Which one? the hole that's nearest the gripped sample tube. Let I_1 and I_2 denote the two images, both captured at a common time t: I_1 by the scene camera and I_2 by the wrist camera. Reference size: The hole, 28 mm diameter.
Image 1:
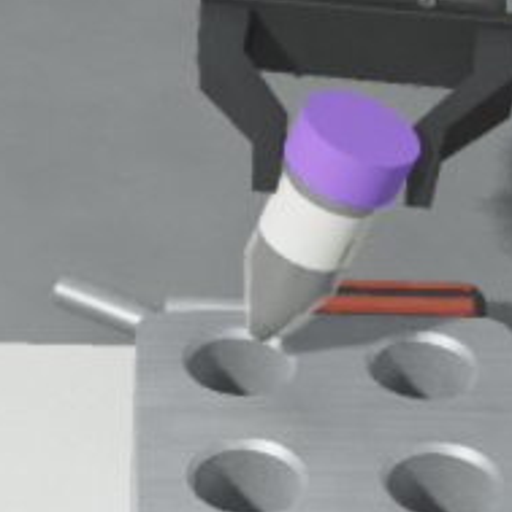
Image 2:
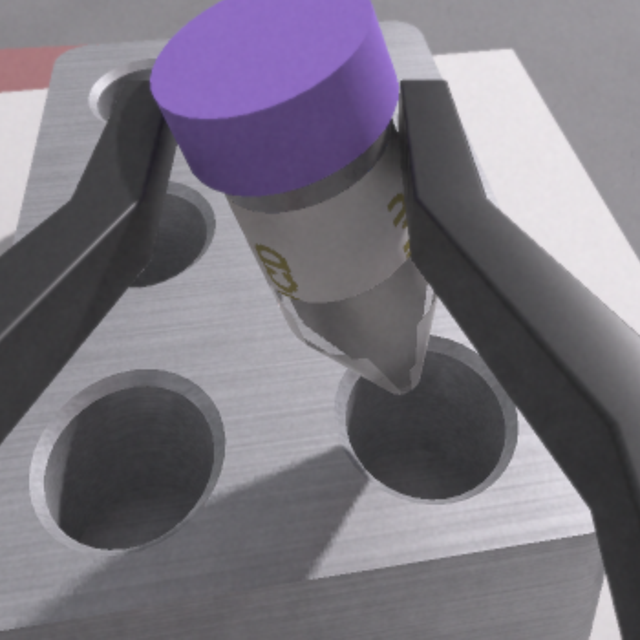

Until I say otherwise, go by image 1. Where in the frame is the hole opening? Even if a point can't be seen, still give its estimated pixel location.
(239,361)
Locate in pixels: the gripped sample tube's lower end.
(257,337)
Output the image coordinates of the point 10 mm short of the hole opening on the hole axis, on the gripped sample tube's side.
(241,331)
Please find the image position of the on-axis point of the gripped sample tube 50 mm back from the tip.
(328,193)
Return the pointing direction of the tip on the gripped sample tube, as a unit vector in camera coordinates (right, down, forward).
[-0.32, 0.68, 0.66]
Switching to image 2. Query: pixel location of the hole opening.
(425,411)
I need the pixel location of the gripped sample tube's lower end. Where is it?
(401,376)
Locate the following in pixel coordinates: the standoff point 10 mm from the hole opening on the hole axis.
(428,372)
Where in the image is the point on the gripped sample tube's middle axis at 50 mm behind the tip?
(309,157)
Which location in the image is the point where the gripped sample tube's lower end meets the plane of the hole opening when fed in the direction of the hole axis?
(399,410)
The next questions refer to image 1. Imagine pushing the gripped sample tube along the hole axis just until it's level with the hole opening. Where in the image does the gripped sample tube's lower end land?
(255,363)
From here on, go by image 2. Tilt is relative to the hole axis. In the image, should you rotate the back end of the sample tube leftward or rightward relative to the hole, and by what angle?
Rightward, 17°
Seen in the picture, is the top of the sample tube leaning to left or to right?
left
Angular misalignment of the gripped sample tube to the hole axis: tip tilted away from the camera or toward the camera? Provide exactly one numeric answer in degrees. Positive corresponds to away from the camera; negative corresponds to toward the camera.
3
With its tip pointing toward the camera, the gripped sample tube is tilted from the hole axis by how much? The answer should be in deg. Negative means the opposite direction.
-3
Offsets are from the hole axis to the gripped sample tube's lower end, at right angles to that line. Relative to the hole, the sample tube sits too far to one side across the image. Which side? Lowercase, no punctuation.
left
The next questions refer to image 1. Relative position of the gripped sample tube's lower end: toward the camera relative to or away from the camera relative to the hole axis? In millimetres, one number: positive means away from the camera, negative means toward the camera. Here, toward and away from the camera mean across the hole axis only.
0
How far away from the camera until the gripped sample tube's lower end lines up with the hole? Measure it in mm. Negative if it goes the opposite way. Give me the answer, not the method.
0
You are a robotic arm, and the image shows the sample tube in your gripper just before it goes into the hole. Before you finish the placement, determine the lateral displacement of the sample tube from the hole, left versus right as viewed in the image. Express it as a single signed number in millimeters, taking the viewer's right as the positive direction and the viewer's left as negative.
+4 mm
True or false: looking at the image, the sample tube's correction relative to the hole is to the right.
False
